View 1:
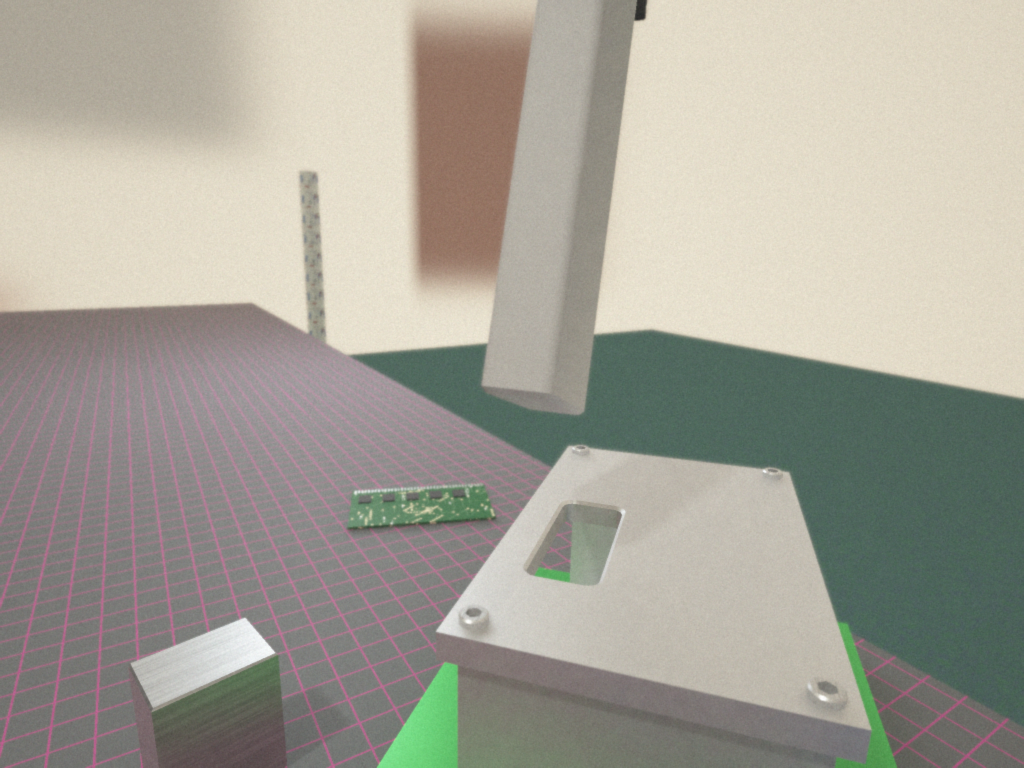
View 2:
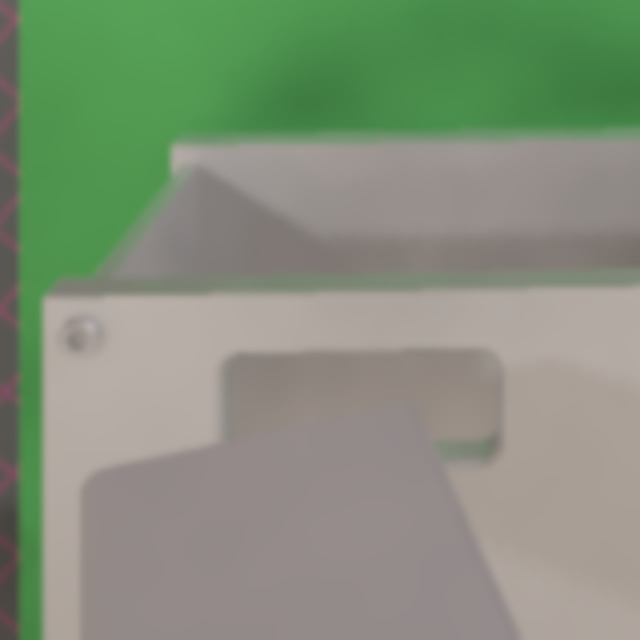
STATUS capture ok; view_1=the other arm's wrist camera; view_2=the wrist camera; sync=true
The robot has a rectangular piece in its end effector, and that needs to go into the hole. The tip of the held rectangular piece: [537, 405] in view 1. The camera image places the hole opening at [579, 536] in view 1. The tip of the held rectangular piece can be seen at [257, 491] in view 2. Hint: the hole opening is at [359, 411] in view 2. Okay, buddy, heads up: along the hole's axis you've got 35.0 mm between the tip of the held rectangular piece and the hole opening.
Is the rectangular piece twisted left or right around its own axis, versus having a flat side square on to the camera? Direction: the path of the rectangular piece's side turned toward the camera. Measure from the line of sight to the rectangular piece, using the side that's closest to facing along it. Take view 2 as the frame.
Right
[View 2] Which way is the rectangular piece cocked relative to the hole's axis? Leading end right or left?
Left
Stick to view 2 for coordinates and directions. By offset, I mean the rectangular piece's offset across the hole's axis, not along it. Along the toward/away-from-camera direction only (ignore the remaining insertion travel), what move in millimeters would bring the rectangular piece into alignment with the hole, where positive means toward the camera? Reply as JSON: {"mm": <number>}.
{"mm": -7}
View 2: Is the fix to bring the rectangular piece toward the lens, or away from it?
Away from the lens, 7 mm.
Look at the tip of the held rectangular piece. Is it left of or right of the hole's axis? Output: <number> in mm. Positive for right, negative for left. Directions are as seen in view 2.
-10
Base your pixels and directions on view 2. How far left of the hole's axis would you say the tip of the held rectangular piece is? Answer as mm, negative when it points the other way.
+10
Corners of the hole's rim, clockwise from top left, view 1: [565, 499], [623, 508], [597, 585], [523, 572]
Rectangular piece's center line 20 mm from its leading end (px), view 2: [280, 600]
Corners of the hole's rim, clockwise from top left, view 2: [220, 358], [498, 352], [498, 463], [220, 469]
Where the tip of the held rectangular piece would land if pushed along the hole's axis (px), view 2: [311, 346]
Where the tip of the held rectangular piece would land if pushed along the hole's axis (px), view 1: [533, 543]
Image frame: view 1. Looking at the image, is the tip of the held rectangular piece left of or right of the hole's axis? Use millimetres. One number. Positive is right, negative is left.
-11
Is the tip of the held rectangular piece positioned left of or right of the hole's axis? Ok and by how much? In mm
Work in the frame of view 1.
Left, 11 mm
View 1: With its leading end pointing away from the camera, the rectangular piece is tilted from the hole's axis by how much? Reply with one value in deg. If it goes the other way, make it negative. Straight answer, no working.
-19.5
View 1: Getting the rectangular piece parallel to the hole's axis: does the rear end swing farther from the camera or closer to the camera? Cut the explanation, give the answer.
Closer
